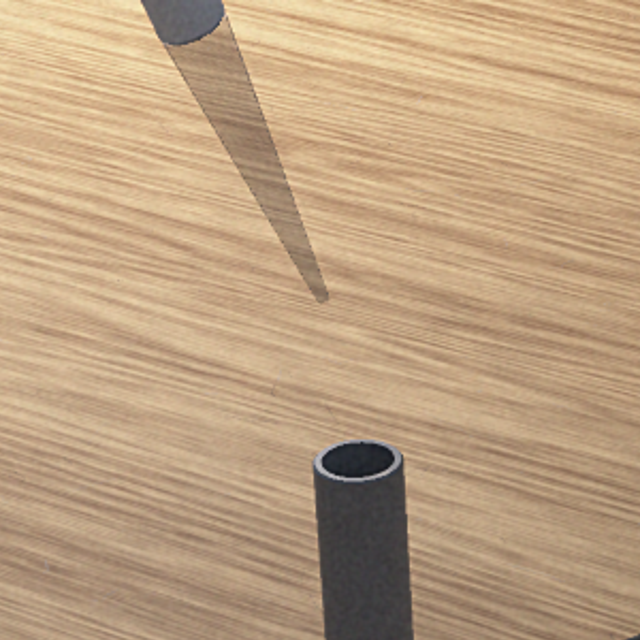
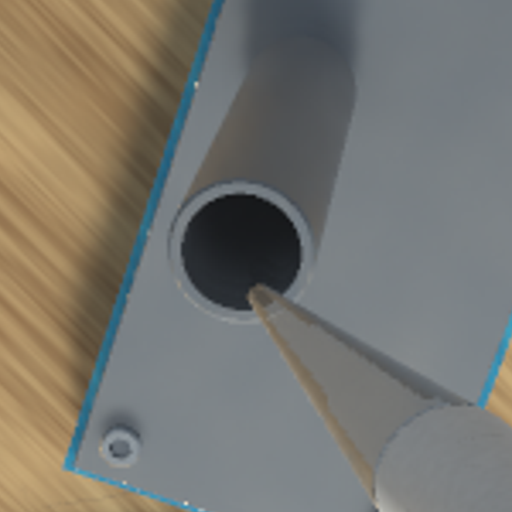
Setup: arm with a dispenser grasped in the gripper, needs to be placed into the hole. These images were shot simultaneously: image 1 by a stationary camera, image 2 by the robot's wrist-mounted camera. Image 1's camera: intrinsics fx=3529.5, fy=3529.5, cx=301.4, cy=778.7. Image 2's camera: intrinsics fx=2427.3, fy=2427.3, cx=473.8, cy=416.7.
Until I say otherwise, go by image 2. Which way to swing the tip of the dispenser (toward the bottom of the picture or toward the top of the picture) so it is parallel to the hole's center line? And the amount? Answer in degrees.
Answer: 0 degrees

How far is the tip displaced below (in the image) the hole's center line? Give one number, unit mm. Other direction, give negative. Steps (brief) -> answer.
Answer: Tip at (259, 296), hole at (241, 252)
Gap along the axis ≈ 31.1 mm
Pushed straight in, it lands at (286, 212)
Its miss has a component of 40.3 px toward the top of the picture
Scale that way ≈ 9.95 px/mm
Offset = 40.3 / 9.95 = 4.1 mm
Answer: -4.1

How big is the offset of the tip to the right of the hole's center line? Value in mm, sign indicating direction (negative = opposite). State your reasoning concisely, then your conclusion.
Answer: Tip at (259, 296), hole at (241, 252)
Gap along the axis ≈ 31.1 mm
Pushed straight in, it lands at (286, 212)
Its miss has a component of 46.2 px right
Scale that way ≈ 10.21 px/mm
Offset = 46.2 / 10.21 = 4.5 mm
Answer: 4.5
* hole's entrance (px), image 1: (357, 459)
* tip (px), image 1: (323, 299)
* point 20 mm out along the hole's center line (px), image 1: (350, 348)
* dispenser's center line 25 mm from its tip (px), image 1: (260, 166)
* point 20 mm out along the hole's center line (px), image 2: (221, 307)
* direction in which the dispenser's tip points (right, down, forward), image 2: [-0.33, -0.29, 0.90]
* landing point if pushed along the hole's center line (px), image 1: (335, 475)
